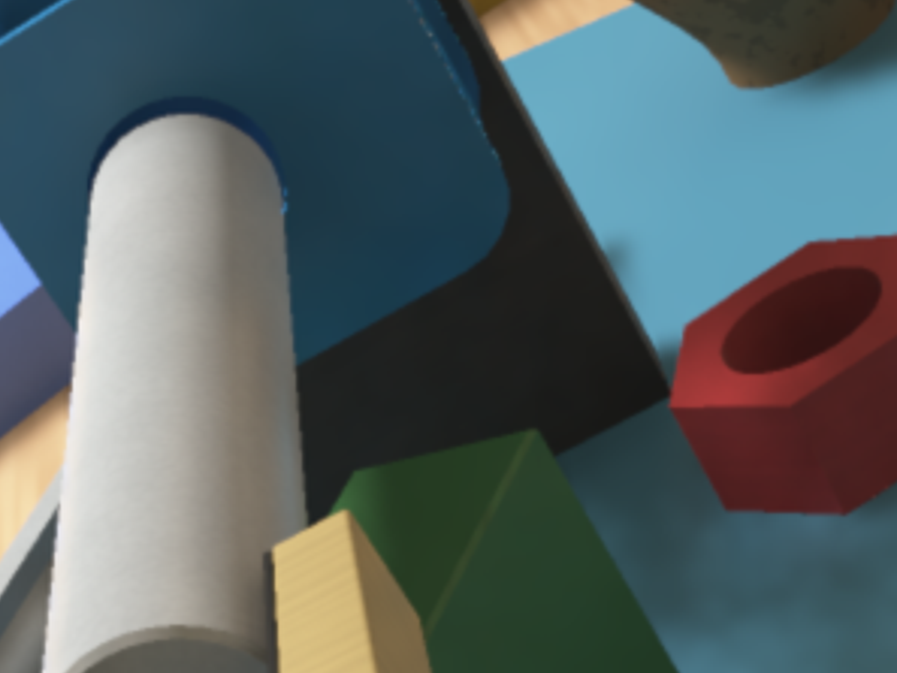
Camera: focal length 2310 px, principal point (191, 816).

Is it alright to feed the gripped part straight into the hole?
Yes. It's lined up and straight, so slide it straight in.
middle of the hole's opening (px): (186, 194)
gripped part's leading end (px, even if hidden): (186, 206)
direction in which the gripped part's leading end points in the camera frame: [0.00, -0.59, 0.81]
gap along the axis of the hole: 3.5 mm
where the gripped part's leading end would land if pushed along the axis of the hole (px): (187, 195)
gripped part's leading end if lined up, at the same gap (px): (186, 206)
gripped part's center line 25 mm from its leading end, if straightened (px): (185, 296)
